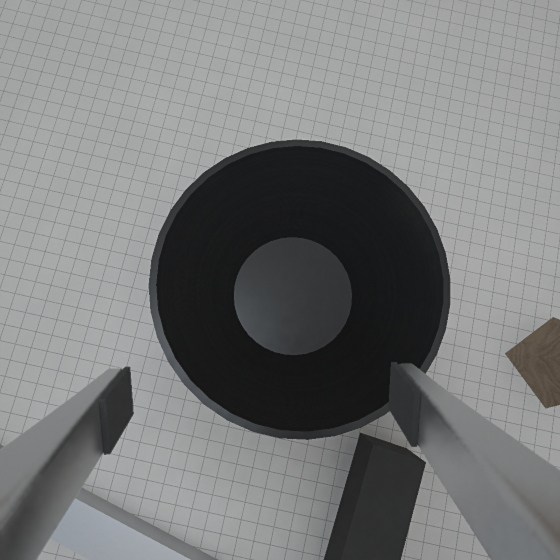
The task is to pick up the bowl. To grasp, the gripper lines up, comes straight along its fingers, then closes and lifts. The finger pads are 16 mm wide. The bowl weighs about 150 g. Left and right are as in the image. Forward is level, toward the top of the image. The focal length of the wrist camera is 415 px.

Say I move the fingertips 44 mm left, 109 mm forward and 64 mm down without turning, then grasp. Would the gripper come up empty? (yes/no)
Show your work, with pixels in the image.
Open fingertips: (93, 149) and (255, 149)
Their height above the table: 57 mm
Way in: a finger hits the bowl at (255, 153).
Answer: yes
